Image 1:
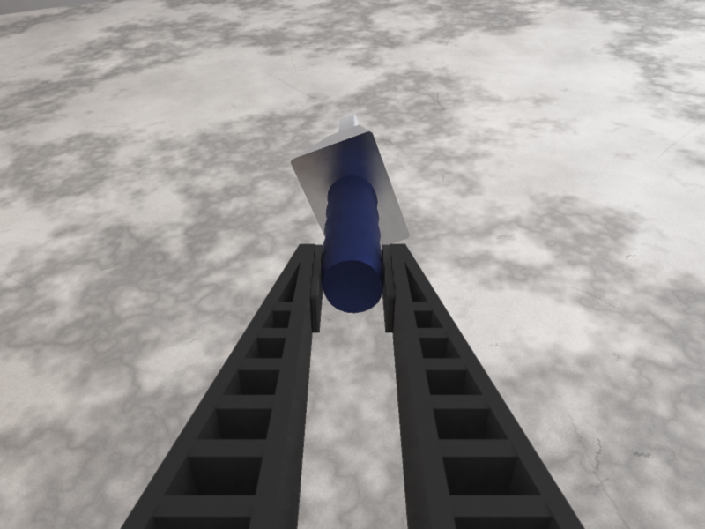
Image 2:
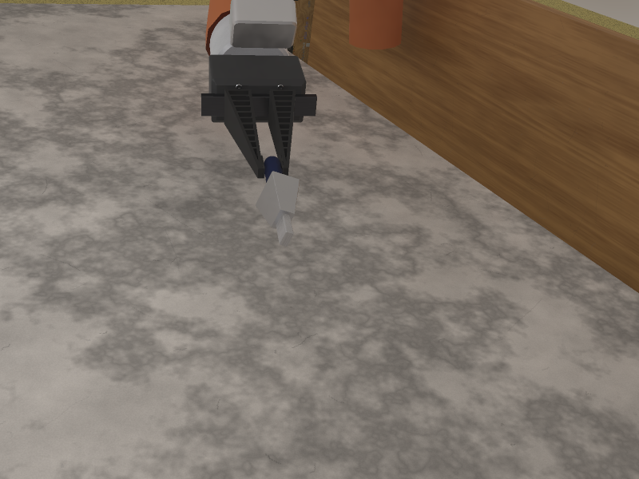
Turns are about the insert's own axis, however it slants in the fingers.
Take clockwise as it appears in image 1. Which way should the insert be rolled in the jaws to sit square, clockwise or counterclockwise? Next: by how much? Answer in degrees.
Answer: clockwise, 21 deg
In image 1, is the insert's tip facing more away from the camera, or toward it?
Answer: away
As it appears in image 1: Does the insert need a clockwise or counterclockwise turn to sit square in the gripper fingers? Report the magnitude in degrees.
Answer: clockwise, 21 deg
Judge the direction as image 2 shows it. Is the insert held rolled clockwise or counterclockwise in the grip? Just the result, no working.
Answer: clockwise
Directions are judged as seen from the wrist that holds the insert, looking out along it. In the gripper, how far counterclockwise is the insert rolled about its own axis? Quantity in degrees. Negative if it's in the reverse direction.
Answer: 21
